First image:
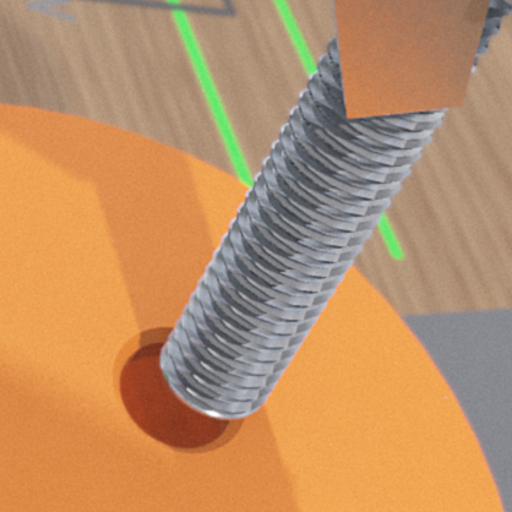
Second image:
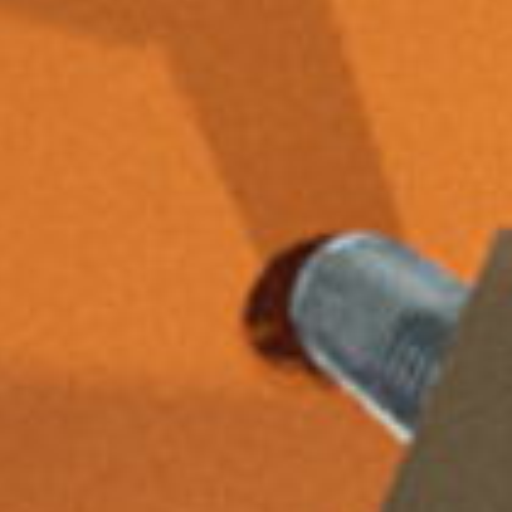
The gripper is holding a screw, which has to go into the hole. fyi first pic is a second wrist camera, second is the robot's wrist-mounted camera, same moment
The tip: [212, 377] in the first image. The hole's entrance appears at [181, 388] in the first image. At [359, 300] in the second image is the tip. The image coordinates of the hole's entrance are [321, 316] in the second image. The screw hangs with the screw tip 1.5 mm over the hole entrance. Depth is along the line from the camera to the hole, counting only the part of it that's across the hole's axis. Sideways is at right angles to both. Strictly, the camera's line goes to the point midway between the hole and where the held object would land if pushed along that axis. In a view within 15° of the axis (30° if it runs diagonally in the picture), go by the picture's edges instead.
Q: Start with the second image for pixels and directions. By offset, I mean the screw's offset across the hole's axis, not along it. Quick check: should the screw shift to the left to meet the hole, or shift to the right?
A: It should shift to the left.
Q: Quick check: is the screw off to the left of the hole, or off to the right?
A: It's off to the right.
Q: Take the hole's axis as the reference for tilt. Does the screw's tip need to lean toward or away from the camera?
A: It needs to lean toward the camera.
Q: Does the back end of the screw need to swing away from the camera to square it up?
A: Yes
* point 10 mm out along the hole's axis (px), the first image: [211, 349]
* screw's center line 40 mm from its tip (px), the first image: [341, 156]
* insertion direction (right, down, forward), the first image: [-0.48, 0.59, 0.65]
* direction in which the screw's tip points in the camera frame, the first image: [-0.44, 0.72, 0.53]
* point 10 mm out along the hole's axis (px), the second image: [356, 358]
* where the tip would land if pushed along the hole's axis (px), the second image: [354, 295]
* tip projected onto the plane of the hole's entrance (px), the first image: [208, 382]
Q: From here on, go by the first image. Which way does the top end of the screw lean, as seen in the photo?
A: Left
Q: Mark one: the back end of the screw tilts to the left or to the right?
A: left
